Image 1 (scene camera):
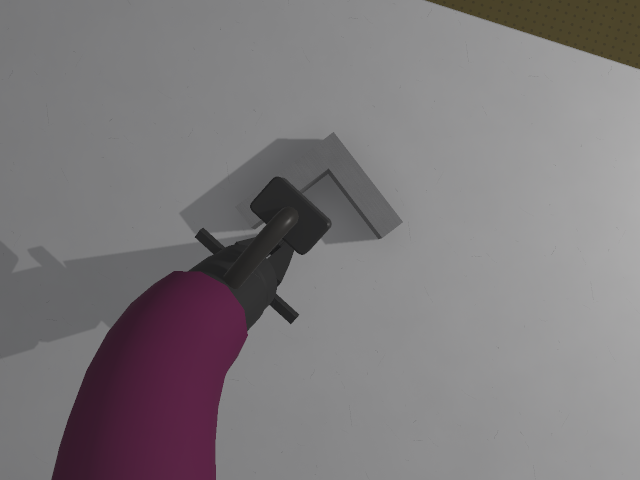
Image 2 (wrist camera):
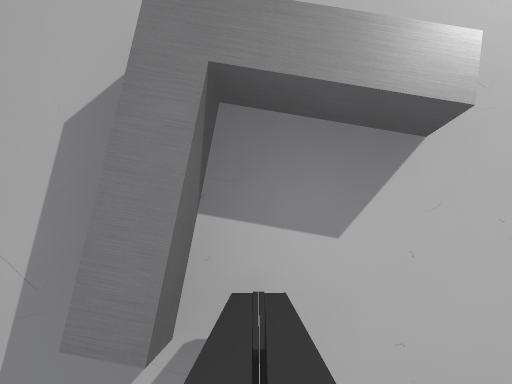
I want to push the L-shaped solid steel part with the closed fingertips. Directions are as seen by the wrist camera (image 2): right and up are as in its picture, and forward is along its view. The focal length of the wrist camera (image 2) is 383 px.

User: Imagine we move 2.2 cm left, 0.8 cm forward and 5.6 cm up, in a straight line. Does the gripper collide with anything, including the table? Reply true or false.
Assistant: true
